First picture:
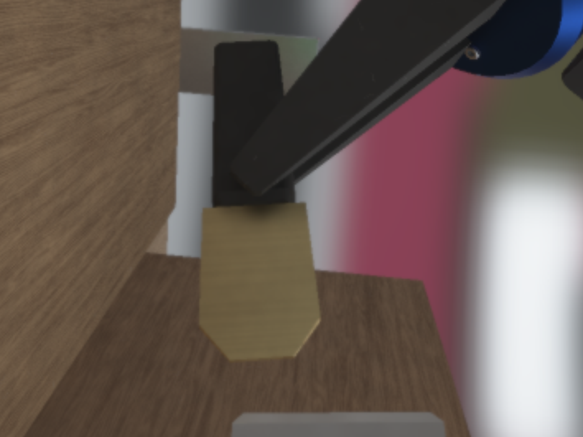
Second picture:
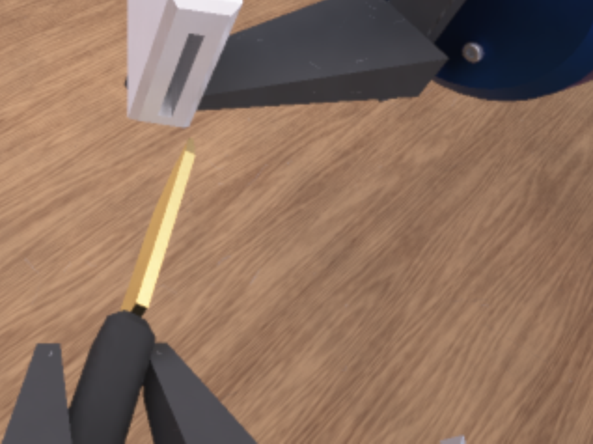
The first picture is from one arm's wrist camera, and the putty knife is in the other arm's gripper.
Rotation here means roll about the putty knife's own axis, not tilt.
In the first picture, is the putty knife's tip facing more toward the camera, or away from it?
toward
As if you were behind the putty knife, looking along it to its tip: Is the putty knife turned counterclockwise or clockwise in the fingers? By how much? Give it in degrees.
clockwise, 8°
